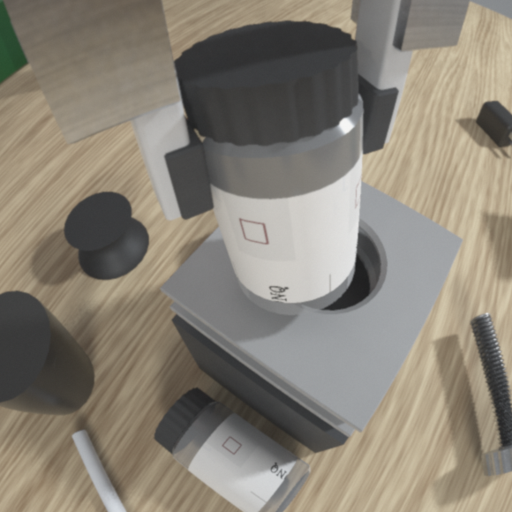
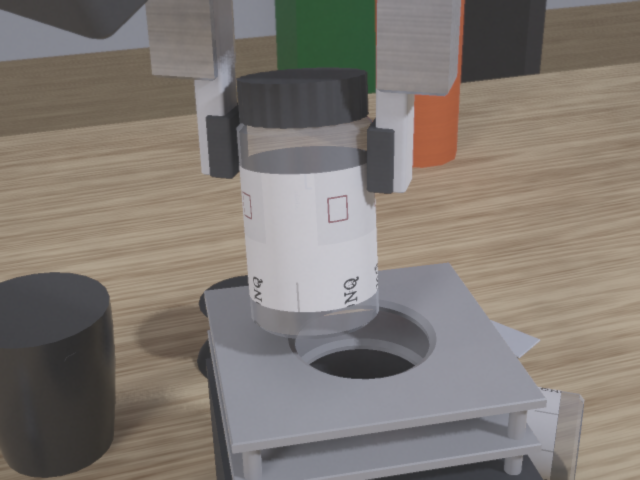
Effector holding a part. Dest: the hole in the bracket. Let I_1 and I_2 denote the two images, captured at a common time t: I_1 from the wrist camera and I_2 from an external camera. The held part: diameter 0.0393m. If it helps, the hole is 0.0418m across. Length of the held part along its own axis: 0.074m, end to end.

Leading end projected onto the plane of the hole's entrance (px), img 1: (294, 274)
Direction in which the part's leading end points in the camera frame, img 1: [0.19, 0.57, 0.80]
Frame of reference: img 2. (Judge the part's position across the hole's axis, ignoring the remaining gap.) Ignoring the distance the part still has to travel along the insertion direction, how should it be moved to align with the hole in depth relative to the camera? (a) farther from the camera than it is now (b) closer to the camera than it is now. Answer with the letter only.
b
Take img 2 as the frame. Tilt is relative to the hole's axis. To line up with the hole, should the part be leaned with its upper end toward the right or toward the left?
Its upper end should be leaned toward the right.
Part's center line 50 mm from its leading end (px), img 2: (306, 157)
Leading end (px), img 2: (315, 316)
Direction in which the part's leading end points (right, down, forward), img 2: [0.05, 0.96, 0.29]
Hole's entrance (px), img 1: (326, 255)
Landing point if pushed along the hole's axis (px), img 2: (315, 332)
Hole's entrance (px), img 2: (362, 335)
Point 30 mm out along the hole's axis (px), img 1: (340, 201)
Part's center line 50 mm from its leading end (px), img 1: (278, 140)
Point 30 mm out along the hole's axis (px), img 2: (362, 249)
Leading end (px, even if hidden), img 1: (295, 266)
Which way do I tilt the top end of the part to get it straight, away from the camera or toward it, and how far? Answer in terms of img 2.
Toward the camera, 10 degrees
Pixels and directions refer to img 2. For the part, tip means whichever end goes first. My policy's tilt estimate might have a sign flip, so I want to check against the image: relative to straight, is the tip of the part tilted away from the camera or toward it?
The tip is tilted toward the camera.
